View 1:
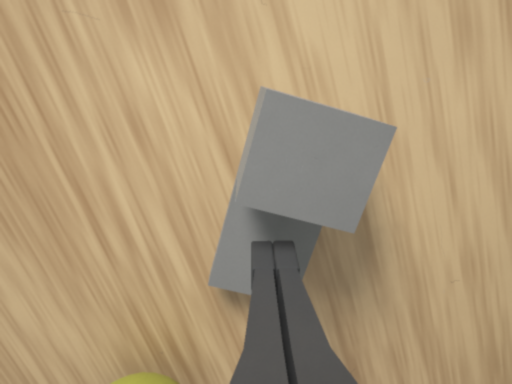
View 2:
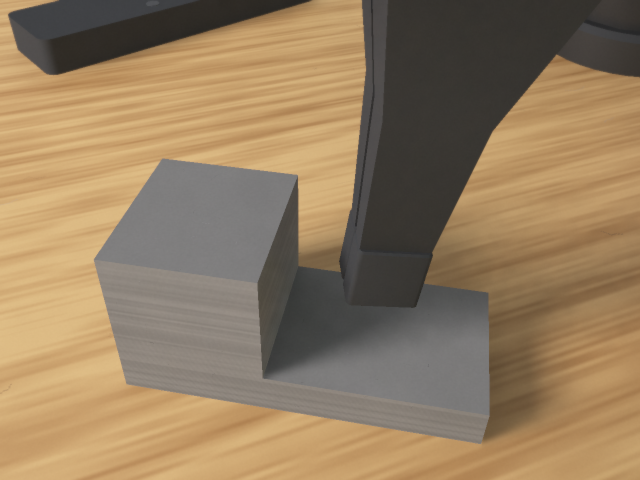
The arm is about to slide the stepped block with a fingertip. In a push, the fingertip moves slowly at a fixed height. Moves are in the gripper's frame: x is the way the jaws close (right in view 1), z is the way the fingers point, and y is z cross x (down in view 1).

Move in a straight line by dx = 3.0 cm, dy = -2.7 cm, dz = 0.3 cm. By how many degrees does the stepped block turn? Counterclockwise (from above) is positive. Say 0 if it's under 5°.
20

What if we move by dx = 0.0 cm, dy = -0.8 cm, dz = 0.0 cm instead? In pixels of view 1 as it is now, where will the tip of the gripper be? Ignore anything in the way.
[272, 243]
